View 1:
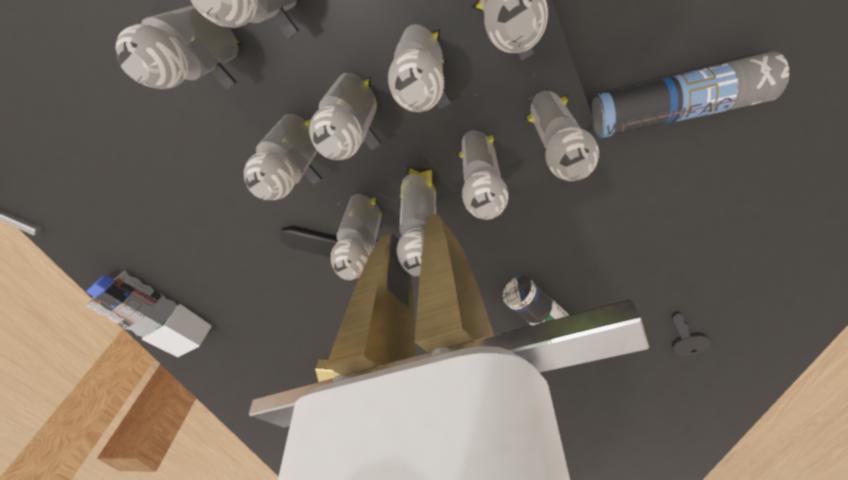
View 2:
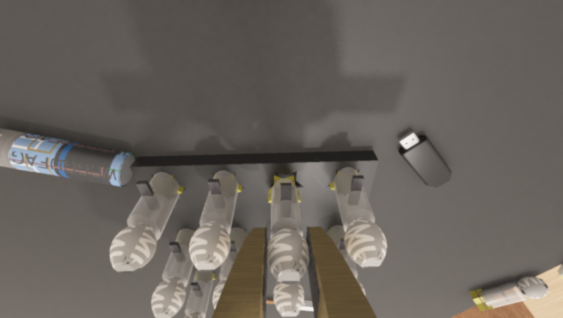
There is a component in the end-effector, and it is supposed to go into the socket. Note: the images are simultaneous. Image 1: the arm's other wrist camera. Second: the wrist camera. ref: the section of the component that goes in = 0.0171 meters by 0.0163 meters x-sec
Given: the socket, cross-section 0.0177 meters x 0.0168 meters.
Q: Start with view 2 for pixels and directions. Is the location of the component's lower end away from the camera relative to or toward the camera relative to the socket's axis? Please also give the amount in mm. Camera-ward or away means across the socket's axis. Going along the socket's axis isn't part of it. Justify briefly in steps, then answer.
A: View 2: tip at (283, 186), socket at (285, 183)
View 1: tip at (419, 180), socket at (418, 181)
Let g be the gap along the axis, d the offset away from view 2's camera, and s the offset to the right in view 2
s ≈ -1.1 mm
In view 2 it looks 1.6 mm out along the axis: 0.68 g + 0.73 d = 1.6
In view 1 it looks -0.6 mm out along the axis: 0.51 g - 0.67 d + 0.53 s = -0.6
Solving: g = 1.3 mm, d = 1.0 mm
Answer: away, 1.0 mm
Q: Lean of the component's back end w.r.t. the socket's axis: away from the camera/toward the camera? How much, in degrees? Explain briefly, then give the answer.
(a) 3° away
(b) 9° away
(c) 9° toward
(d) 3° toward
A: If it were straight, the component would be seen about 44° from end-on
It's seen about 35° from end-on
Its back end leans 44 - 35 = 9° toward the camera, so its tip points away from the camera
Answer: c
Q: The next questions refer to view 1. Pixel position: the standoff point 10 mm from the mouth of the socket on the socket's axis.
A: (417, 192)
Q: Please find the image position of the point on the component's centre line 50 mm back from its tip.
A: (418, 258)
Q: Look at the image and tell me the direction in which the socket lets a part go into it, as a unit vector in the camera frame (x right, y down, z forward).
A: [0.05, -0.64, 0.77]
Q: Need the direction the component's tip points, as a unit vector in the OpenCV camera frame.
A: [0.00, -0.74, 0.68]
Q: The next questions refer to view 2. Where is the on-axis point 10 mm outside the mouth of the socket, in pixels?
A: (286, 195)
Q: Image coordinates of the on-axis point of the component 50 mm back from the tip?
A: (288, 262)
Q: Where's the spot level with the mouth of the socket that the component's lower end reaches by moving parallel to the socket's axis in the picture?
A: (283, 184)
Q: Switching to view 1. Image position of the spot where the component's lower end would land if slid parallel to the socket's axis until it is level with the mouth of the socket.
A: (419, 179)
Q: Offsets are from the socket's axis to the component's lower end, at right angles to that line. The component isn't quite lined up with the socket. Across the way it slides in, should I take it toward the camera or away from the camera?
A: away
